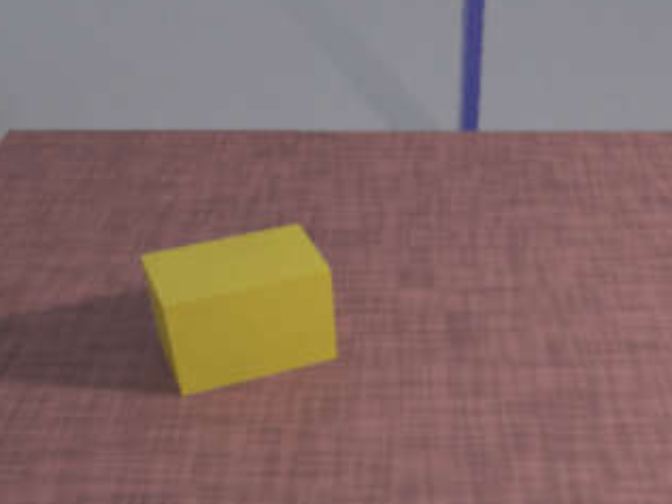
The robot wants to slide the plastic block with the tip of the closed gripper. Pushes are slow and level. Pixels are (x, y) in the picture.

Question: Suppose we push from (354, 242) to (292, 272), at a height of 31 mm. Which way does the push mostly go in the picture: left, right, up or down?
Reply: left

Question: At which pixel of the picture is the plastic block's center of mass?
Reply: (241, 308)

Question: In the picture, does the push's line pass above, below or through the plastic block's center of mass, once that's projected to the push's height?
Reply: Through it

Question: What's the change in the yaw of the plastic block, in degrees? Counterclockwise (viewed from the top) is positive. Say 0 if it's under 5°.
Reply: 0
